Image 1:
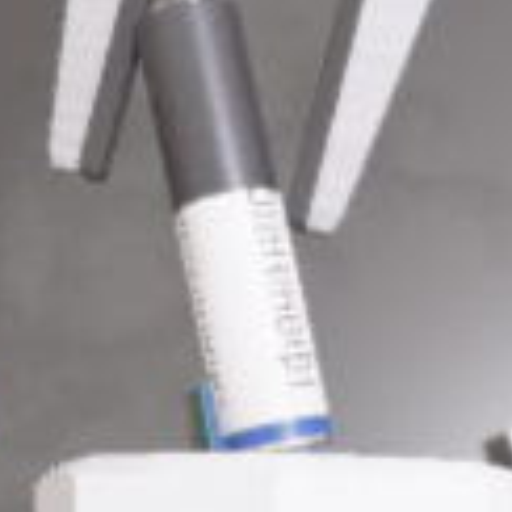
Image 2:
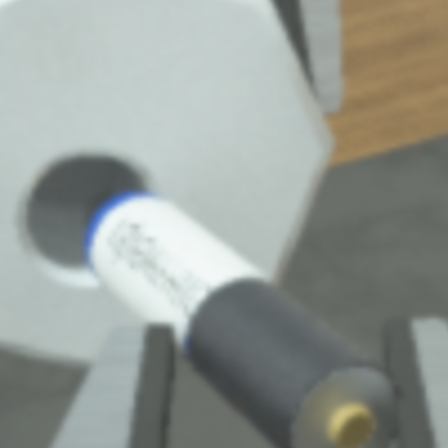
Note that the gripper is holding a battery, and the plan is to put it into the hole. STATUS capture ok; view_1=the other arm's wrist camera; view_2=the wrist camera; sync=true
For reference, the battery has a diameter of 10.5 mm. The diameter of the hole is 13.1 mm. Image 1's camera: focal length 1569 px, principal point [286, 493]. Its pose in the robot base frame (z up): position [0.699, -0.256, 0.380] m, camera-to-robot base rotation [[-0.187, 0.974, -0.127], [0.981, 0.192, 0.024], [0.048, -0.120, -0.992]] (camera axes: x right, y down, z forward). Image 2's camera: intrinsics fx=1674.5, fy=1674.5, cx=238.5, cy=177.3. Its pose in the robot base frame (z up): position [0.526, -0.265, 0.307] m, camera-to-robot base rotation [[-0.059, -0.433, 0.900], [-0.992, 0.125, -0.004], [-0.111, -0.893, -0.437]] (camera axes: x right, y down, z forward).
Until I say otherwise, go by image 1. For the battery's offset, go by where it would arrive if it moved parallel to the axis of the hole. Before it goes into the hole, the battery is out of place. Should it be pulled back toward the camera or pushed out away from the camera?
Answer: Pulled back
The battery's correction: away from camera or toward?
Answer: Toward the camera.
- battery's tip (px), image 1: [280, 451]
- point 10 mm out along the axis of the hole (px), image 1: [319, 370]
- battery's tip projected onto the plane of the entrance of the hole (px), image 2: [128, 231]
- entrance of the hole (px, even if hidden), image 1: [317, 474]
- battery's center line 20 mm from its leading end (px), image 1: [236, 251]
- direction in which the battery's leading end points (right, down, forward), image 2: [-0.44, -0.30, 0.85]
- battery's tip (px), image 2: [131, 239]
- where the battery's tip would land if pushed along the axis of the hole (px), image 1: [279, 475]
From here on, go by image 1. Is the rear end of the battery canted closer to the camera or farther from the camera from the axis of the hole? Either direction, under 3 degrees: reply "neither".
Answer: neither
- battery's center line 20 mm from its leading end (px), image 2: [216, 312]
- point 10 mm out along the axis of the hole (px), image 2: [105, 255]
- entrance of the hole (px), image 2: [91, 217]
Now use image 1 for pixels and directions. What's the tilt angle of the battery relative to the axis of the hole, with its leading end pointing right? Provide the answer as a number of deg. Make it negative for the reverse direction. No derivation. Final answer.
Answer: 14
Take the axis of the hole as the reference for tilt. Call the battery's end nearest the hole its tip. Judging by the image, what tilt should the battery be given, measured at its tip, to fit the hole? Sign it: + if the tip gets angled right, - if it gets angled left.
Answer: -14°
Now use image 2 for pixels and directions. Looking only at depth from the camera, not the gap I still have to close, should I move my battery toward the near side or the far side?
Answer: Toward the near side.
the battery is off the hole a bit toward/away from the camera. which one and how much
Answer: away, 2.9 mm
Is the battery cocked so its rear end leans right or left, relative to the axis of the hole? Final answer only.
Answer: right
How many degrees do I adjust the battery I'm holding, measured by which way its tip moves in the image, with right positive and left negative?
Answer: 13°
